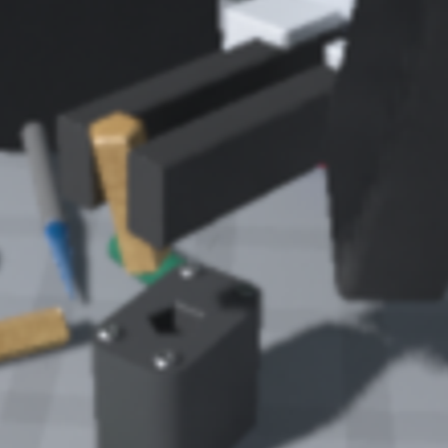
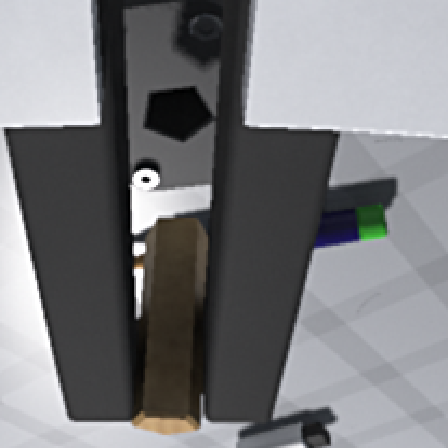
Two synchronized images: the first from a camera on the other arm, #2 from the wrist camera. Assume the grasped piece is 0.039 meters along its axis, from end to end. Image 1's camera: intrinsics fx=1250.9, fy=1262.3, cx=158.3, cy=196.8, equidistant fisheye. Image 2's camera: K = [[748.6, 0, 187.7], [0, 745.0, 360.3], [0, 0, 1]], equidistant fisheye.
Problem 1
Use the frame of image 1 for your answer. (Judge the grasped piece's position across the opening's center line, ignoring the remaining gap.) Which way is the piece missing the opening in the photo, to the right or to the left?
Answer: It's missing it to the left.
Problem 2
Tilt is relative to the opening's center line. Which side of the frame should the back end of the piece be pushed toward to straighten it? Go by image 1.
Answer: Right
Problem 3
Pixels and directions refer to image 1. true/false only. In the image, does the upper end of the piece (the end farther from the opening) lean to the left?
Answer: true
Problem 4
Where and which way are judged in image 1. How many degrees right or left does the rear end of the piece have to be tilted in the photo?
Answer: 9.9° right.
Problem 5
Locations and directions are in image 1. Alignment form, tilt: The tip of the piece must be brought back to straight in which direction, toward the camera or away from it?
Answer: The tip must be brought back 5.4° toward the camera.
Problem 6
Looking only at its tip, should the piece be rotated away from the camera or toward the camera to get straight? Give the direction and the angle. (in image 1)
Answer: Toward the camera, 5.4°
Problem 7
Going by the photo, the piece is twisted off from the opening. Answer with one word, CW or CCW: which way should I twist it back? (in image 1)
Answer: CCW
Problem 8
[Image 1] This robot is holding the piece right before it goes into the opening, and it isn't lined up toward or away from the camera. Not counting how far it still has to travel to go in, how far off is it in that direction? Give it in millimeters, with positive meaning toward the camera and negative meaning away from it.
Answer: +7.2 mm
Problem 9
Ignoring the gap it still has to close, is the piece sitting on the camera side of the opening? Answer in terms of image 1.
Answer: Yes
